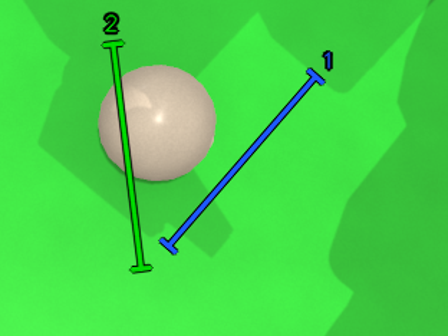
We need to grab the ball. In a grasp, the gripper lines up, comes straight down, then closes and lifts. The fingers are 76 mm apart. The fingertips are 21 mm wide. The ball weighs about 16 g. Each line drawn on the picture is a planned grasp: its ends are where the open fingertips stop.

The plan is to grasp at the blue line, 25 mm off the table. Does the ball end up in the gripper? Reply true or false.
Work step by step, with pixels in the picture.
Open fingertips: [168, 246] and [315, 76]
Way in: clear.
Between the pads: nothing. They close 1 mm to the side of it.
Answer: false
